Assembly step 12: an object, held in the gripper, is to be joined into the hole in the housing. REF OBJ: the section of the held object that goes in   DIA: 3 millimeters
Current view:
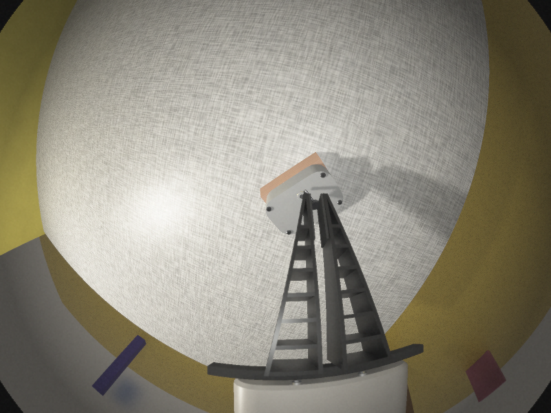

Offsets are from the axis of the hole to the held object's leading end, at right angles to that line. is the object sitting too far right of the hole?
yes
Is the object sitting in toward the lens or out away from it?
in
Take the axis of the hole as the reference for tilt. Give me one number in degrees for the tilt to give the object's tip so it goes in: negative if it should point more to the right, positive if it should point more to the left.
-12°
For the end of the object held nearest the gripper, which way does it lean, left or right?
right
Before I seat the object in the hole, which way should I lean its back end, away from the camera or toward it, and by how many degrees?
Toward the camera, by 12 degrees.
